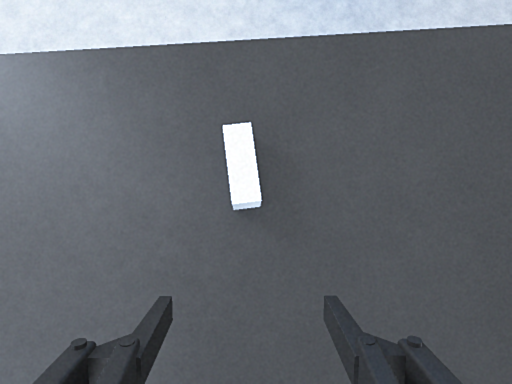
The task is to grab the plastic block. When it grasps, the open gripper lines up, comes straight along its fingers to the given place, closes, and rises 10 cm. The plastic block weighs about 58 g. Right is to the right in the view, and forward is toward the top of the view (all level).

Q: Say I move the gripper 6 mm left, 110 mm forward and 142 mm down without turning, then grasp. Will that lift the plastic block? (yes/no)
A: no

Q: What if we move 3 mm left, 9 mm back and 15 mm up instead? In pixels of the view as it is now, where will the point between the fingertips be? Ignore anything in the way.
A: [240, 337]

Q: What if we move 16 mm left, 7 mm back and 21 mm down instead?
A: [216, 317]

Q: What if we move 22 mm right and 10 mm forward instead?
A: [298, 284]

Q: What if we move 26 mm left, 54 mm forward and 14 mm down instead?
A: [197, 193]
